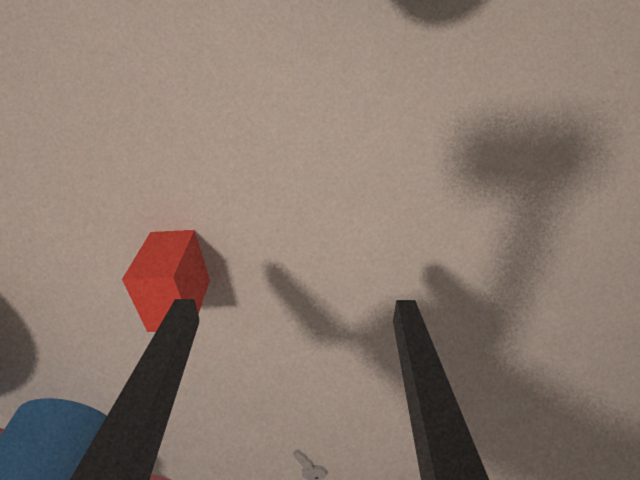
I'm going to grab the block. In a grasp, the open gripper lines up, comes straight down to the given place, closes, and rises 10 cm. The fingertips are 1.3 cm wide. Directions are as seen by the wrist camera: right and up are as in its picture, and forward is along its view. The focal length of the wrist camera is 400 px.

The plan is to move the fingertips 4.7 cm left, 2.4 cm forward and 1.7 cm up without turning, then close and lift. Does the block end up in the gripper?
No

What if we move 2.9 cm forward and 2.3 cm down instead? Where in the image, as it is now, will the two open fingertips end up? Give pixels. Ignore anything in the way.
(216, 349) and (382, 350)

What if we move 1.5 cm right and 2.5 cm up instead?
(237, 242) and (435, 243)

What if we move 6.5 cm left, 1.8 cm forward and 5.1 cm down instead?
(54, 423) and (230, 424)

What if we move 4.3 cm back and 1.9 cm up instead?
(147, 265) and (425, 266)
